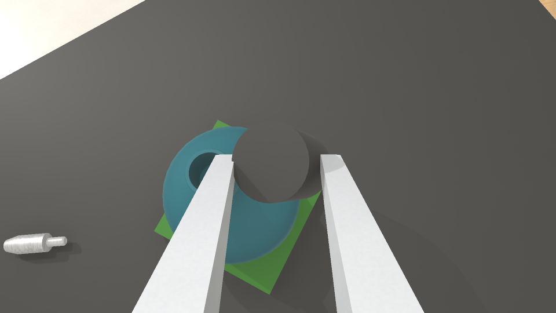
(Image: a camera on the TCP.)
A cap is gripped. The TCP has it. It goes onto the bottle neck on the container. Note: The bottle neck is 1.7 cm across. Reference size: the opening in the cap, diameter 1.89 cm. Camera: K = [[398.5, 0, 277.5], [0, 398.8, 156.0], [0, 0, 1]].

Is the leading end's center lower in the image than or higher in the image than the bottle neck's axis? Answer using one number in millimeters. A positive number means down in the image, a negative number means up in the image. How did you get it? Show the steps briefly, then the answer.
Leading end at (298, 166), bottle neck at (208, 172)
Gap along the axis ≈ 4.9 mm
Pushed straight on, it lands at (298, 168)
Its miss has a component of 2.8 px up in the image
Scale that way ≈ 2.88 px/mm
Offset = 2.8 / 2.88 = 1.0 mm
Final answer: -1.0

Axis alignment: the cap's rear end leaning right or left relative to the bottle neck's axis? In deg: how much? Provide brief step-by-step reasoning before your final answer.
Leading end at (298, 166)
20 mm back along its center line: (278, 163)
If it were straight, that would be at (300, 152)
The difference has a component of 21.7 px left
At about 3.55 px/mm, that's 21.7 / 3.55 = 6.1 mm
Its rear end leans asin(6.1 / 20) = 18° that way, so its leading end points right
Final answer: 18° left

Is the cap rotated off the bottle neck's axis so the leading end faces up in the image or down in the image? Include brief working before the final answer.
Leading end at (298, 166)
20 mm back along its center line: (278, 163)
If it were straight, that would be at (300, 152)
The difference has a component of 9.7 px down in the image
At about 3.47 px/mm, that's 9.7 / 3.47 = 2.8 mm
Its rear end leans asin(2.8 / 20) = 8° that way, so its leading end points up in the image
Final answer: Up

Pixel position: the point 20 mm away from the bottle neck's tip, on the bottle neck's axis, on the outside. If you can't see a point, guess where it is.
(195, 160)

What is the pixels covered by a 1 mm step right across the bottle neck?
2.9

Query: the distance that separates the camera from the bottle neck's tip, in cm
13.9 cm

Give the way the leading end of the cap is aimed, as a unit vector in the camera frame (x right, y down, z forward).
[0.33, 0.06, 0.94]

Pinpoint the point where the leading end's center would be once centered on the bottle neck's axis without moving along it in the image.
(206, 169)
